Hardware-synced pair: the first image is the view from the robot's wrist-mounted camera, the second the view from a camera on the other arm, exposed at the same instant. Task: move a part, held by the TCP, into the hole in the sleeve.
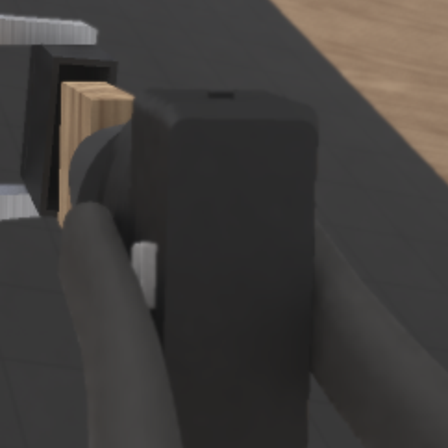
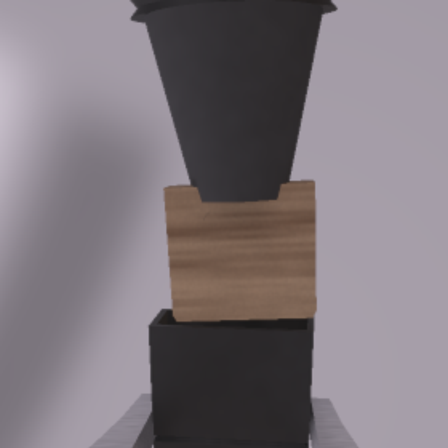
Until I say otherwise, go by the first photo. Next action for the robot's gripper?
Tilt the part's rear end 3 degrees to the left and 3 degrees toward the bottom of the picture, pivoting on its tip. Twist it 3 degrees clockwise, as seen from its rear end. Move the part 2.5 mm toward the top of the picture. Then slide it straight in.
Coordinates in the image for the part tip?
[80, 151]
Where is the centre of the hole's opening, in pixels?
[78, 139]
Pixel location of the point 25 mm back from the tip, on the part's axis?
[110, 177]
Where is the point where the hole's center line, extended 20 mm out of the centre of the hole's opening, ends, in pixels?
[96, 162]
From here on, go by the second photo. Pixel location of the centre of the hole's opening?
[234, 319]
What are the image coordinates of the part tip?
[245, 314]
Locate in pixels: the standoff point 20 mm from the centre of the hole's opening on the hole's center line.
[234, 227]
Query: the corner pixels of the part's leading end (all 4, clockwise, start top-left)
[182, 312], [311, 308], [312, 317], [176, 321]
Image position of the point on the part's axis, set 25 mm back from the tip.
[240, 196]
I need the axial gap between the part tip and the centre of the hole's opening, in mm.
1.1
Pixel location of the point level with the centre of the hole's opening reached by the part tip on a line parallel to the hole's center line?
[245, 319]
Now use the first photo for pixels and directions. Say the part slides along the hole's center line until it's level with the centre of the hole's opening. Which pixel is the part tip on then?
[79, 150]
